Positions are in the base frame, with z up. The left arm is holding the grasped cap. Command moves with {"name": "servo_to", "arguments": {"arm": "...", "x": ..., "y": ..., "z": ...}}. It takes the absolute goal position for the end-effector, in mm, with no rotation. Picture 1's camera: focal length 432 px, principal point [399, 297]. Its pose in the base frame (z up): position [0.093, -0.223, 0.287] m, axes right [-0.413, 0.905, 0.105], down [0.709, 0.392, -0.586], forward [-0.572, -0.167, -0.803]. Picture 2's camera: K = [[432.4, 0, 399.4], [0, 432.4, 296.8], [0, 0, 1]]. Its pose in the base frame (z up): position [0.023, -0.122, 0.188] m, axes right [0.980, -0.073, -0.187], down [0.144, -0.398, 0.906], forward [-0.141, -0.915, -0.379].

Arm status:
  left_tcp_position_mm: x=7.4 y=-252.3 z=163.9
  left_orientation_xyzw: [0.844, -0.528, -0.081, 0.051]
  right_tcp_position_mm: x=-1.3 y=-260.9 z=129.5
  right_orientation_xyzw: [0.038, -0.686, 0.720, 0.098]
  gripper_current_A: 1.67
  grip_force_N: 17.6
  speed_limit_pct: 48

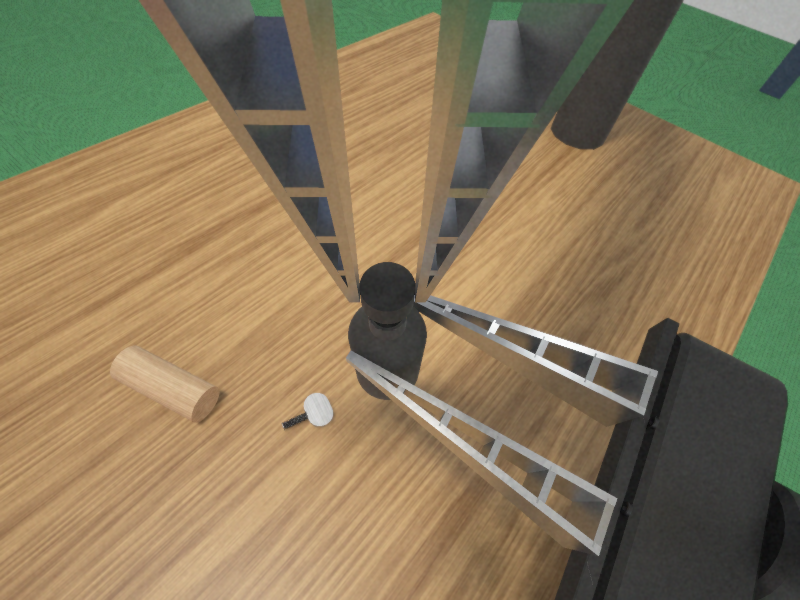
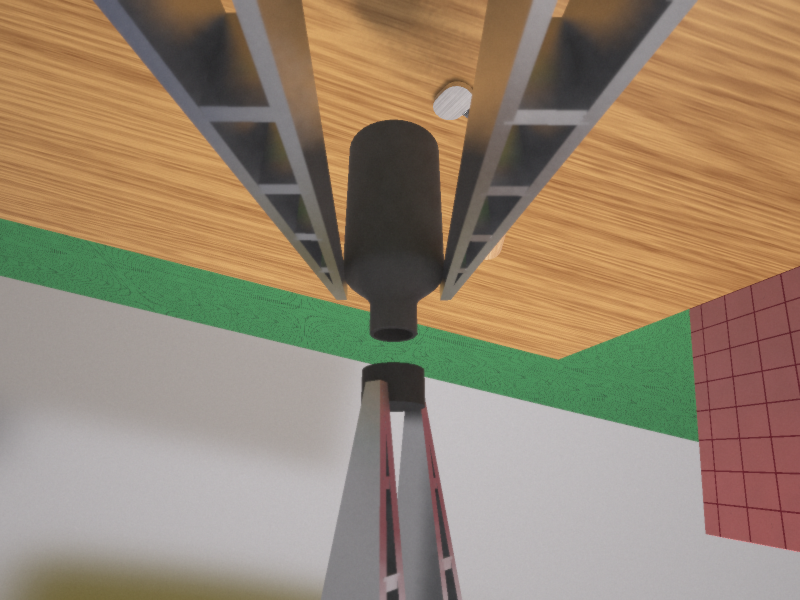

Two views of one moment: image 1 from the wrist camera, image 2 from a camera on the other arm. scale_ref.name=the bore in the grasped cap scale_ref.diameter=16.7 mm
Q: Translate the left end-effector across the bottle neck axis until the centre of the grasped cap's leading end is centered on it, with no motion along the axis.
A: {"name": "servo_to", "arguments": {"arm": "left", "x": 7.4, "y": -252.3, "z": 163.9}}
